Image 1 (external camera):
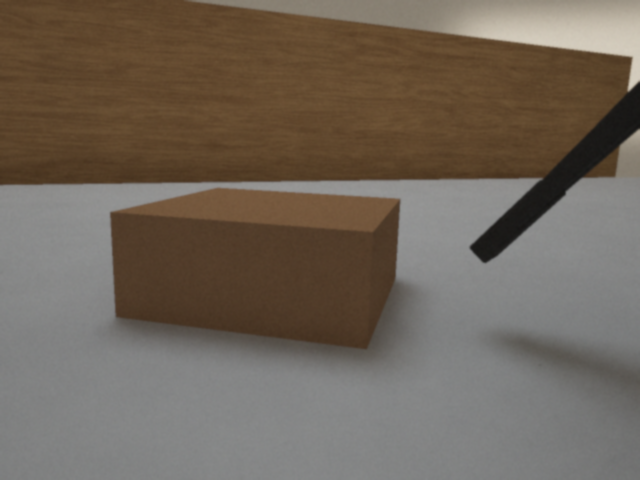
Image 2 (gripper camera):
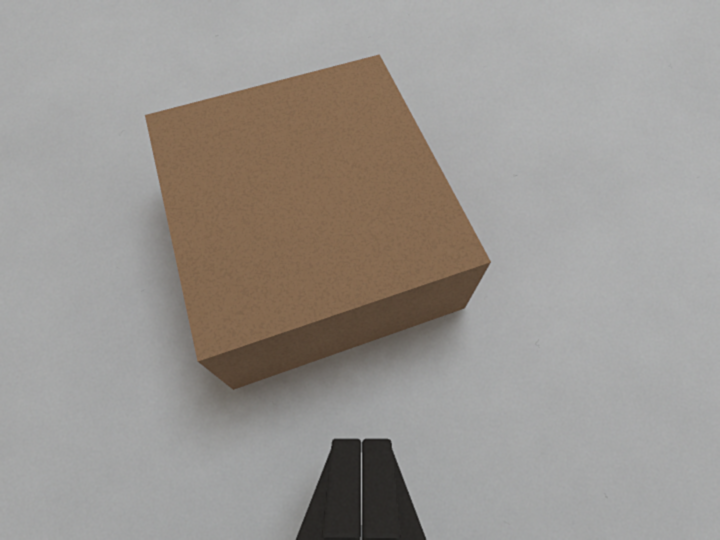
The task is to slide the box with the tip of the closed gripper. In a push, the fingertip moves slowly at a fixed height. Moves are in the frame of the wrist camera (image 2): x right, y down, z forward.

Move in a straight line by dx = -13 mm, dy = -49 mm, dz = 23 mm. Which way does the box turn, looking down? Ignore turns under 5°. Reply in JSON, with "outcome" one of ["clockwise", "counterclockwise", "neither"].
{"outcome": "neither"}

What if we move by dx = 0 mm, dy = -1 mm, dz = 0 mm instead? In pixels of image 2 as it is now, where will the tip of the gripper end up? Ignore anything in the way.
[361, 446]
